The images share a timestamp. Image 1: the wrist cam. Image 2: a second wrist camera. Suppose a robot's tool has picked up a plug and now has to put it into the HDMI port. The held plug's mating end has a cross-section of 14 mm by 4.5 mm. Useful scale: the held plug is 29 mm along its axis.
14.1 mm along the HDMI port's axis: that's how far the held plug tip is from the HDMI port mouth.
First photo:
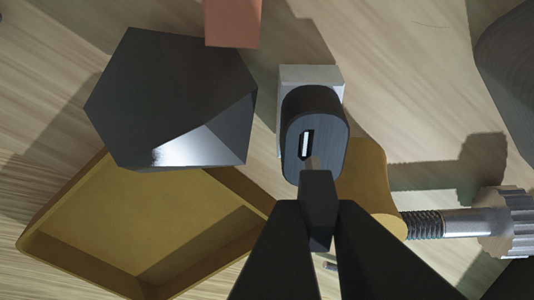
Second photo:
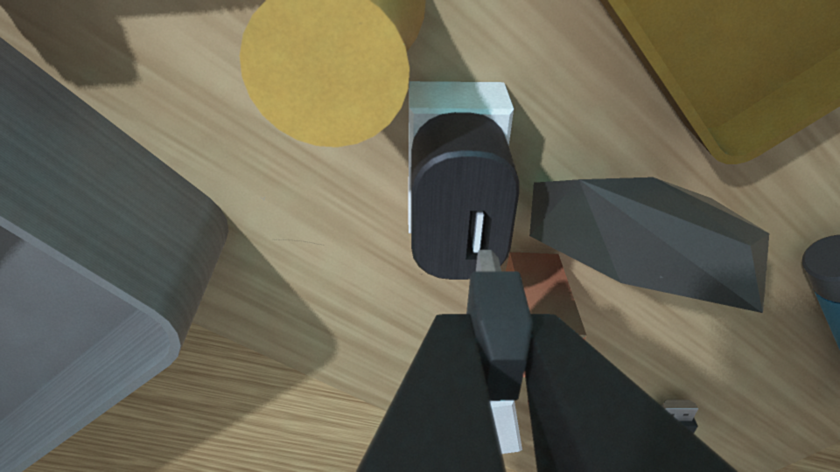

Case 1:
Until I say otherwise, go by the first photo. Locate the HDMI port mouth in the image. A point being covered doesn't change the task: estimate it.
x=305, y=145
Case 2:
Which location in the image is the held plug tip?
x=309, y=171
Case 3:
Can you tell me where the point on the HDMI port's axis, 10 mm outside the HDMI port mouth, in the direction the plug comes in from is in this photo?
x=308, y=163
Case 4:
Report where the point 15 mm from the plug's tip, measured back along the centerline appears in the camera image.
x=315, y=203
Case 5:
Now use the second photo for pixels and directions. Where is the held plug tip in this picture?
x=485, y=274
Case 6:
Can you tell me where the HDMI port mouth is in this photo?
x=478, y=236
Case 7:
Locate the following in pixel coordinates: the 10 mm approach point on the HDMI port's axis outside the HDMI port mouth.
x=483, y=263
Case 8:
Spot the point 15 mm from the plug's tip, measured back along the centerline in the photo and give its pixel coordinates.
x=494, y=324
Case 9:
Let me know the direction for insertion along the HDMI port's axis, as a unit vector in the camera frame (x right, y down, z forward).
[-0.02, -0.61, 0.79]
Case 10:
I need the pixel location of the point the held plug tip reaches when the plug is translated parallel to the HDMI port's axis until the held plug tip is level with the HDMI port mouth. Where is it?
x=478, y=234
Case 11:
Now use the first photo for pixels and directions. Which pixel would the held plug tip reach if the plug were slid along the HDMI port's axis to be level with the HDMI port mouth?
x=305, y=146
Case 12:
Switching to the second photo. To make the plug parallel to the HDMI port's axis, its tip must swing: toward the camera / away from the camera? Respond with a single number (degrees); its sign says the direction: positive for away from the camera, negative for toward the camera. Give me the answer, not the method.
-0.1
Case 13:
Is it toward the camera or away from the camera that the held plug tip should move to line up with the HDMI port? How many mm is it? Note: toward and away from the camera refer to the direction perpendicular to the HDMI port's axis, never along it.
0.3 mm away
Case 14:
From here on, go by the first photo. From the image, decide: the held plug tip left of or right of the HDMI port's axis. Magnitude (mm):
0.0 mm
